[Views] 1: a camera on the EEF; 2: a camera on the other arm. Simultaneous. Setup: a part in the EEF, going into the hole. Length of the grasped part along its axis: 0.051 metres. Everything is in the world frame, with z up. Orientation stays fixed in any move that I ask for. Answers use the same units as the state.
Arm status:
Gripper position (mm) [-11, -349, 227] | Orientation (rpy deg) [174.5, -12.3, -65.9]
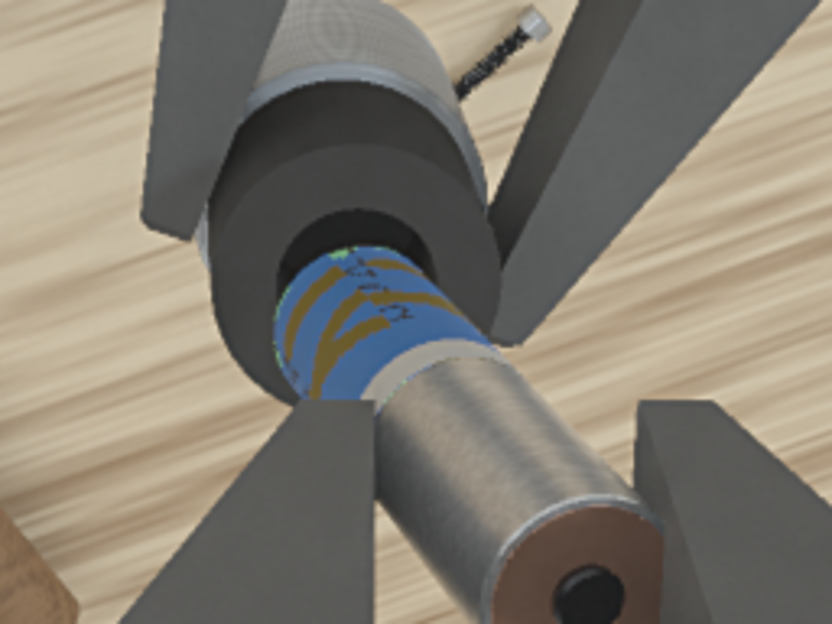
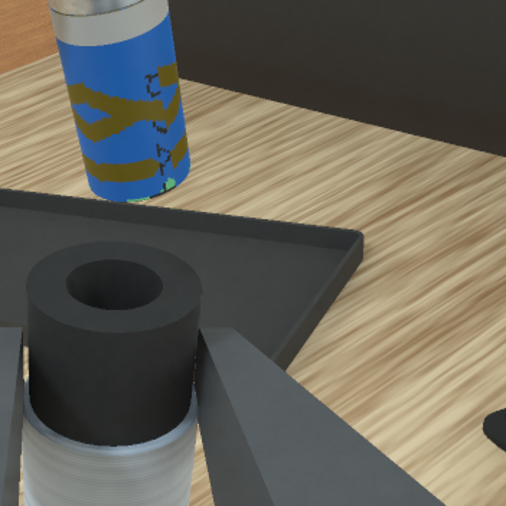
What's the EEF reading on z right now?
227 mm
